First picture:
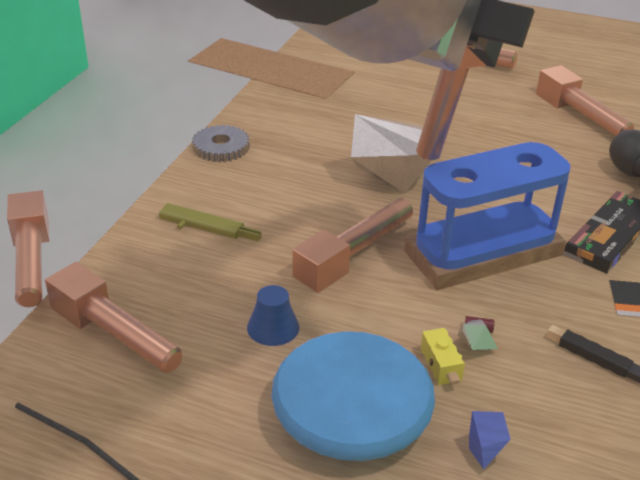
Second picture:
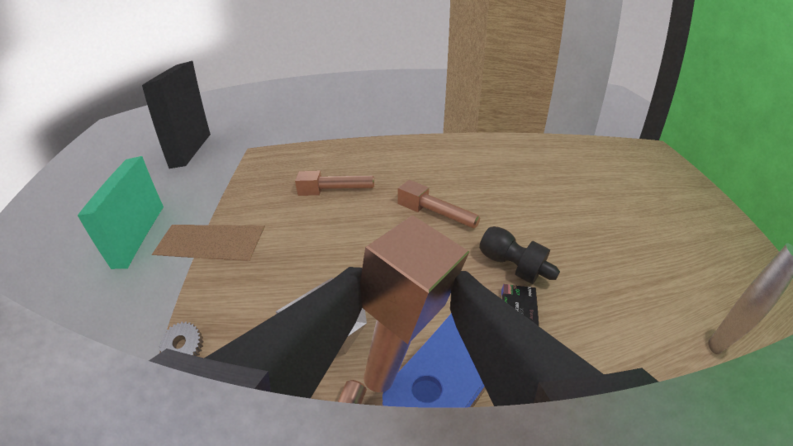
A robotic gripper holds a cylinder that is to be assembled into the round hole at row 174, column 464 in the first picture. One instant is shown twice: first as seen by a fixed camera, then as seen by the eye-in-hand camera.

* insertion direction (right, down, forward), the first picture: [-0.02, 0.79, 0.61]
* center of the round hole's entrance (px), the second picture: (426, 388)
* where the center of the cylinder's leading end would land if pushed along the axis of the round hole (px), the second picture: (378, 383)
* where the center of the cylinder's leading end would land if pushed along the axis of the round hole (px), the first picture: (426, 161)
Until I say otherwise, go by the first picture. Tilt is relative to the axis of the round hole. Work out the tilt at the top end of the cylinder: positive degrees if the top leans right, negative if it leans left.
+9°
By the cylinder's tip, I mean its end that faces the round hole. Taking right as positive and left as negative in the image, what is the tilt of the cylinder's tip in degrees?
-9°
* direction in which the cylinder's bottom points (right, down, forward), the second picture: [-0.17, 0.75, 0.64]
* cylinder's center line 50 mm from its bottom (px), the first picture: (449, 85)
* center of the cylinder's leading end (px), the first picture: (427, 154)
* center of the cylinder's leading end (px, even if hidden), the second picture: (378, 380)
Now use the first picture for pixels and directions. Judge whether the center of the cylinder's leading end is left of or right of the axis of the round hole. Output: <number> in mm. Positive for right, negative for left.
-23.4
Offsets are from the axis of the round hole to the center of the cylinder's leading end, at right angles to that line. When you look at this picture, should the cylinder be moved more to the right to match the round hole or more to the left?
right
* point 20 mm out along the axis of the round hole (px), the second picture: (430, 373)
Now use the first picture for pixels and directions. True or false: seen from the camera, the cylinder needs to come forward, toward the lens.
True
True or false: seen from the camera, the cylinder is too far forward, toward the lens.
False
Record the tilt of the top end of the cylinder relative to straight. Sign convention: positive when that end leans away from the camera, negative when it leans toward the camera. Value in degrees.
-3°
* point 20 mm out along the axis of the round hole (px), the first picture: (468, 146)
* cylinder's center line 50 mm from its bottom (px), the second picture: (393, 332)
